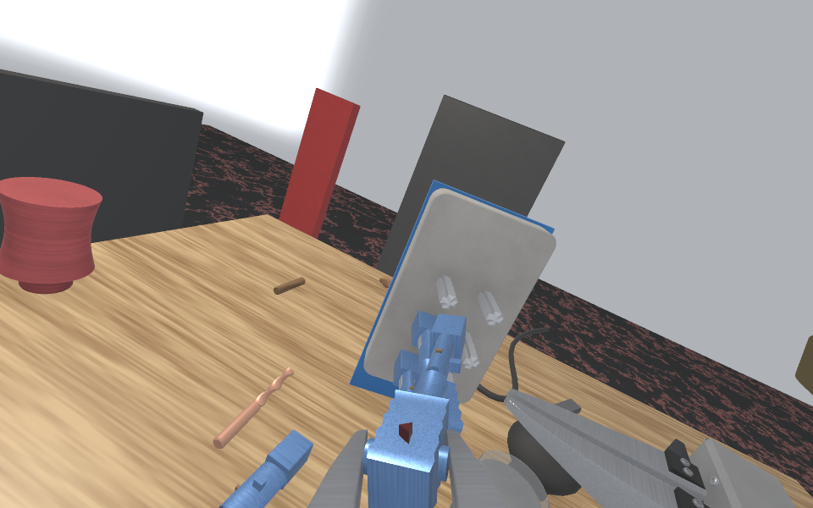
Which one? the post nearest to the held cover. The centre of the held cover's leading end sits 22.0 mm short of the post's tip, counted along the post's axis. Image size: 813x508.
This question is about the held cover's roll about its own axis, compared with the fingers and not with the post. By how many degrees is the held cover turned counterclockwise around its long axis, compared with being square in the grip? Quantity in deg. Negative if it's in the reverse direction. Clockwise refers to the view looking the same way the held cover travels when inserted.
0
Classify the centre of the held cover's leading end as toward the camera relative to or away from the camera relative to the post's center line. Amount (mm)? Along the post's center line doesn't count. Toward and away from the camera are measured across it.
away, 3.3 mm
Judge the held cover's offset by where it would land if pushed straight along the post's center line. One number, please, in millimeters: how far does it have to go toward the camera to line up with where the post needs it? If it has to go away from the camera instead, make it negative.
+3.3 mm
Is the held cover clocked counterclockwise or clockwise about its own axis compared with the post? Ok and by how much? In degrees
counterclockwise, 22°
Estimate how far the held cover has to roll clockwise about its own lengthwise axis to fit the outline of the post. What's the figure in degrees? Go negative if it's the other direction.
22
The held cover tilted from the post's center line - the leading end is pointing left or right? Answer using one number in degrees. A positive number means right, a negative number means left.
14
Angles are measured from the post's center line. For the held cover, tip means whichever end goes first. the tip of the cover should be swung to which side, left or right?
left
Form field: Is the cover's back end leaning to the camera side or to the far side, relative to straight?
The back end leans 7° to the camera side.
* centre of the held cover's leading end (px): [451, 327]
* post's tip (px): [449, 304]
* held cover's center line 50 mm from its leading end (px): [435, 379]
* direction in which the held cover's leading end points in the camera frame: [0.26, -0.26, 0.93]
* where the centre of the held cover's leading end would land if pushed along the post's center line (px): [447, 309]
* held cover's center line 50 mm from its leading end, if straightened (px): [464, 388]
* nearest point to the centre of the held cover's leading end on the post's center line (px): [453, 322]
